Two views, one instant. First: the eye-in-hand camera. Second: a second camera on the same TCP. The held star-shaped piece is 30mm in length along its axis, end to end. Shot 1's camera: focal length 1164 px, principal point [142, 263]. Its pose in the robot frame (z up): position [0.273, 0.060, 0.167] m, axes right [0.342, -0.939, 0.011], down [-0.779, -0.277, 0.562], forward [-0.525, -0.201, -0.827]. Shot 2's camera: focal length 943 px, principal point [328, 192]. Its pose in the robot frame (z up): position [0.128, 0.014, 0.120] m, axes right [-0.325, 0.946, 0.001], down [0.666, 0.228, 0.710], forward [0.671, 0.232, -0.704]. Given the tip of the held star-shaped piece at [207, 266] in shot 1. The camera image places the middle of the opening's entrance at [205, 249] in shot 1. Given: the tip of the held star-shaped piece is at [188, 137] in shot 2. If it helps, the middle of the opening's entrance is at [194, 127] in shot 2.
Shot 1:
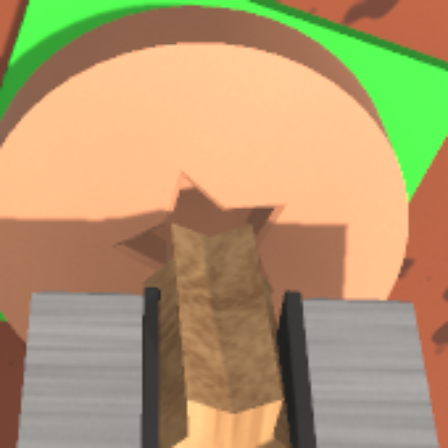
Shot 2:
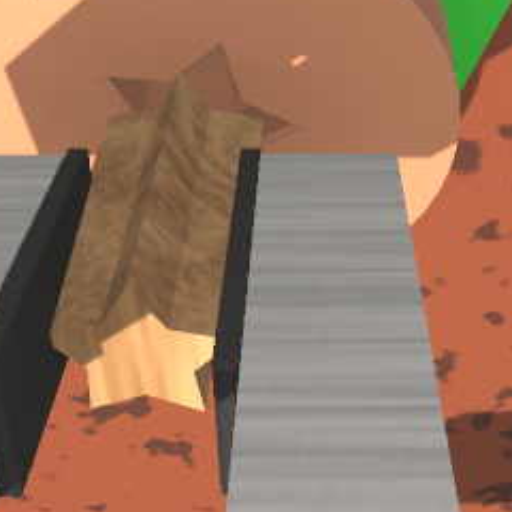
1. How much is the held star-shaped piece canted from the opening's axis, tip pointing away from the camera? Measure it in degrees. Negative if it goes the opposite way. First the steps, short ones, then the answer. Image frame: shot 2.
Tip at [188, 137]
30 mm back along its center line: [139, 355]
If it were straight, that would be at [152, 374]
The difference has a component of 15.7 px closer to the camera
At about 6.74 px/mm, that's 15.7 / 6.74 = 2.3 mm
Its back end leans asin(2.3 / 30) = 4° that way, so its tip points farther from the camera
Final answer: 4
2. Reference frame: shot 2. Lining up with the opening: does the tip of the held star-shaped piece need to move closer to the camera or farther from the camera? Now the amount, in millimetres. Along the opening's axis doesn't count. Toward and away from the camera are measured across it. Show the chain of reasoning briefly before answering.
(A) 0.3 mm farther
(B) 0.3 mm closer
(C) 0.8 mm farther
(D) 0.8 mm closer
Shot 2: tip at [188, 137], opening at [194, 127]
Shot 1: tip at [207, 266], opening at [205, 249]
Let g be the gap along the axis, d the offset away from shot 2's camera, and s the offset to the right in shot 2
s ≈ -0.4 mm
In shot 2 it looks 1.1 mm out along the axis: 0.67 g + 0.74 d = 1.1
In shot 1 it looks 2.2 mm out along the axis: 0.56 g - 0.78 d - 0.28 s = 2.2
Solving: g = 2.6 mm, d = -0.8 mm
Final answer: C
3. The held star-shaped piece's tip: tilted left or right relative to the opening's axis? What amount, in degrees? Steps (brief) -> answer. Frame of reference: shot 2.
Tip at [188, 137]
30 mm back along its center line: [139, 355]
If it were straight, that would be at [152, 374]
The difference has a component of 15.0 px left
At about 12.06 px/mm, that's 15.0 / 12.06 = 1.2 mm
Its back end leans asin(1.2 / 30) = 2° that way, so its tip points right
Final answer: right, 2°
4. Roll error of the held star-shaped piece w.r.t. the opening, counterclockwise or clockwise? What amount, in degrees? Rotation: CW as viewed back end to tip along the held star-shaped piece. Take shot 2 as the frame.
counterclockwise, 18°
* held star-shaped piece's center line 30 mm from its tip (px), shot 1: [229, 442]
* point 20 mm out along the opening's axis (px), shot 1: [214, 345]
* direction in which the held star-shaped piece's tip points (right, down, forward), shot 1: [-0.03, -0.63, 0.78]
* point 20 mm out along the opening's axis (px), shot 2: [173, 267]
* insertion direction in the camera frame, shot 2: [0.00, -0.71, 0.70]
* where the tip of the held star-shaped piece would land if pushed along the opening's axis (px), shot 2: [190, 121]
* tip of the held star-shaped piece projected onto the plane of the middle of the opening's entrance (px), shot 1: [206, 254]
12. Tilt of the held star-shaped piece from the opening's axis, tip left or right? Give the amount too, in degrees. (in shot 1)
left, 1°
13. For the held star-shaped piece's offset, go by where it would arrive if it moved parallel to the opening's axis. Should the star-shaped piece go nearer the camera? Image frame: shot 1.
Yes
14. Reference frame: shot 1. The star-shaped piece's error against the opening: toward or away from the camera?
Away
